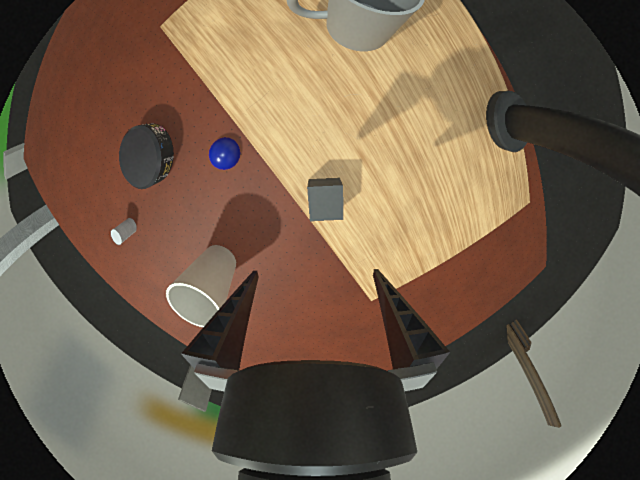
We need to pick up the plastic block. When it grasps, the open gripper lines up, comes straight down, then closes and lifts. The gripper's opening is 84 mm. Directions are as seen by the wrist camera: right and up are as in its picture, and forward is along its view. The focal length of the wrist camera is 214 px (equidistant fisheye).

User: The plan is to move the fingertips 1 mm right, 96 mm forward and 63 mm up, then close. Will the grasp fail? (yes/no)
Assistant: no

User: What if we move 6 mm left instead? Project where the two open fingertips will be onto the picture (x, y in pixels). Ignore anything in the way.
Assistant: (250, 273) and (365, 272)

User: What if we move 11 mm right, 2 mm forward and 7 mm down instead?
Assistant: (273, 282) and (386, 280)
